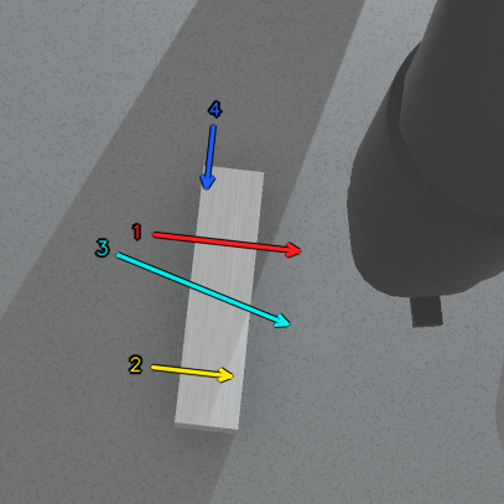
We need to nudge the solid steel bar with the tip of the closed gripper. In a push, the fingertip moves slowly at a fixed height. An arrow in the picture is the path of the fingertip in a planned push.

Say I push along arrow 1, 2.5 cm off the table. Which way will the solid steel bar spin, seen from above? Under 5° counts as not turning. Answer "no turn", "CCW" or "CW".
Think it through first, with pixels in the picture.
The push goes from (154, 234) to (298, 251).
In the picture, it goes mostly right.
The center of mass is at (219, 299).
The push's line passes above the center of mass.
Pushing right, above the center of mass, turns it clockwise.
Answer: CW
